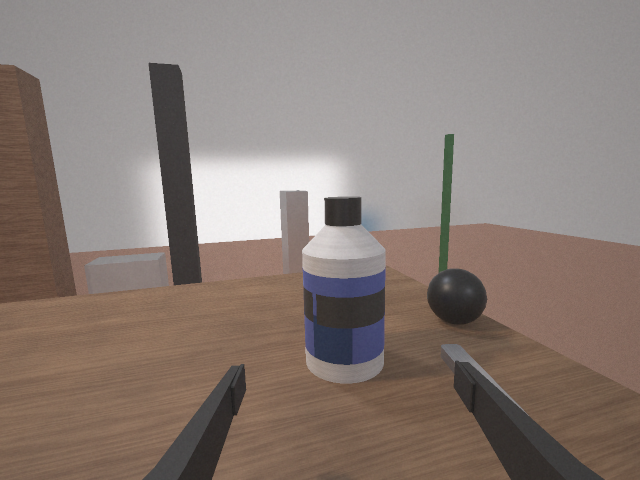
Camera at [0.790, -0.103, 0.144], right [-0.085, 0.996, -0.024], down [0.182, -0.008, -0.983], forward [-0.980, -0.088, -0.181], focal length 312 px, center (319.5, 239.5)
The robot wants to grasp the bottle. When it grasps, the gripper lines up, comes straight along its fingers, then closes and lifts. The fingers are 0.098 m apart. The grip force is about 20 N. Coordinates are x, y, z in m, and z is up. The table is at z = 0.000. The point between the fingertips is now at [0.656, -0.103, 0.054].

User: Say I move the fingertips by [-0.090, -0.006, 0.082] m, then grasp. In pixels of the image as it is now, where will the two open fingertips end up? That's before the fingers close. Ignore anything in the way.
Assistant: [269, 194] and [408, 190]

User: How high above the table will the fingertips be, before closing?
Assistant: 0.137 m

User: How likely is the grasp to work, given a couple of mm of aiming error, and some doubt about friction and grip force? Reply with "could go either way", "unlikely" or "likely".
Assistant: unlikely

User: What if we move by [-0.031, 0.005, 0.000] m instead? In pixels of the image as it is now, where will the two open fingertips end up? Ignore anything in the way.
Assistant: [271, 343] and [444, 340]

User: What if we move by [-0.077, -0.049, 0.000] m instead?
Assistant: [213, 310] and [348, 307]

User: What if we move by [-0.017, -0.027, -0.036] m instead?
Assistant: [211, 415] and [388, 412]
